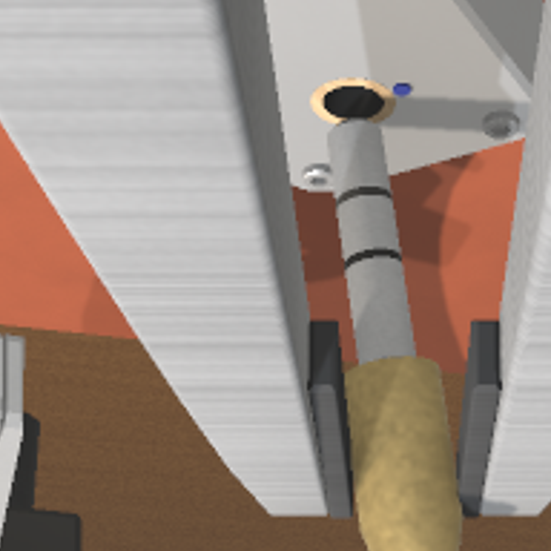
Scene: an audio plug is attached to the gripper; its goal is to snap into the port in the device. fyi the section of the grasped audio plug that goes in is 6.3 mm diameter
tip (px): (353, 128)
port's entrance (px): (353, 102)
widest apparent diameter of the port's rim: 61 px
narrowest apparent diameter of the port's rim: 35 px
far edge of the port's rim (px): (353, 119)
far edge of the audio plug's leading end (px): (352, 137)
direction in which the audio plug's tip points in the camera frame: [-0.14, -0.96, 0.24]
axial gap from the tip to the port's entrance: 2.3 mm
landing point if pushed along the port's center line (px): (353, 110)
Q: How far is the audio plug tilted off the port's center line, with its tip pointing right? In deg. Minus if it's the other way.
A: -8
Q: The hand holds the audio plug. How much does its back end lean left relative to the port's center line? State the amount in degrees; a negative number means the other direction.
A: -8
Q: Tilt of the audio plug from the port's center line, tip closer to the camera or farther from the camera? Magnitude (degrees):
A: 3 degrees closer
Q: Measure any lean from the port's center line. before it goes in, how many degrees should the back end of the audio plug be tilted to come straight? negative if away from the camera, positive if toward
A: +3°
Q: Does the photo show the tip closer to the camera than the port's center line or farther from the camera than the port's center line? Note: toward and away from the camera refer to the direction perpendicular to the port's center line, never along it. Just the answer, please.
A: farther
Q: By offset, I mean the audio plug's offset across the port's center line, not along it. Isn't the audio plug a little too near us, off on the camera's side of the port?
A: No
